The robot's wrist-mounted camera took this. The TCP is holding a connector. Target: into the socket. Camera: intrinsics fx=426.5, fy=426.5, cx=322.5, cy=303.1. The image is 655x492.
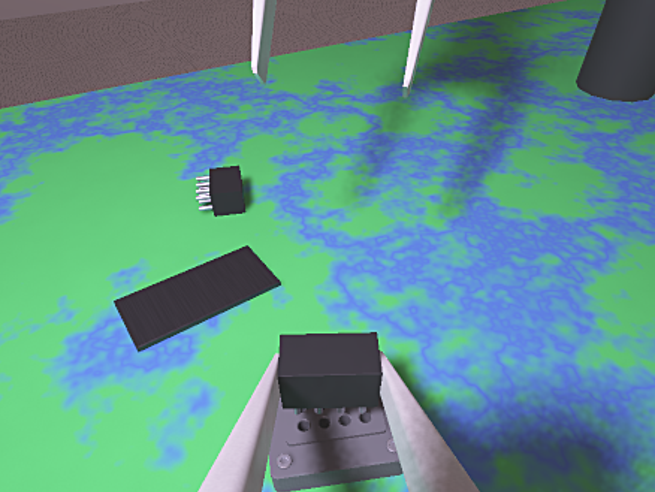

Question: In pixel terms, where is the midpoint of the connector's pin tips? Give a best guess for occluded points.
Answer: [329, 400]
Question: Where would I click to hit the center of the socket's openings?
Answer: [332, 411]
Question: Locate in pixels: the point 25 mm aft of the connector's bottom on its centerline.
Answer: [329, 361]
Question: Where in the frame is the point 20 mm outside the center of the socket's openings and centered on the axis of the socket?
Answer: [333, 383]
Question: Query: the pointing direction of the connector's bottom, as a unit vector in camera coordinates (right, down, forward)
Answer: [0.02, 0.68, 0.73]
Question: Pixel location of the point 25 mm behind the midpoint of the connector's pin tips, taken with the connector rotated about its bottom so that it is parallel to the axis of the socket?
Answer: [329, 361]
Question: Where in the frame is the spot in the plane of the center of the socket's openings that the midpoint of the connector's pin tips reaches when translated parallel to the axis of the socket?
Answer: [329, 411]
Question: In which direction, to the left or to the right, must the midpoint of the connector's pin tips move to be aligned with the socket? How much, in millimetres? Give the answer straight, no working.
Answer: right, 1.3 mm
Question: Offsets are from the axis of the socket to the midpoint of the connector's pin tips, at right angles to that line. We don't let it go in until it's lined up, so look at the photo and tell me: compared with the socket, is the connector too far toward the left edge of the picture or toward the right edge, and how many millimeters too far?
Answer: Toward the left edge, 1.3 mm
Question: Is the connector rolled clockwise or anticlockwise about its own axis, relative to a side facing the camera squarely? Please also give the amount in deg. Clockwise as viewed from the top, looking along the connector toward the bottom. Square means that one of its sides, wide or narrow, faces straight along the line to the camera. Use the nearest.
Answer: anticlockwise, 1°
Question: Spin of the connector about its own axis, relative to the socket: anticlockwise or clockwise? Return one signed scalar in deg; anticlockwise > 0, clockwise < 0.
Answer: -7
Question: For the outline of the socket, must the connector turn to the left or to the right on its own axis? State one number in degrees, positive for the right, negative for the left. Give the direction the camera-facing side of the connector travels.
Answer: 7
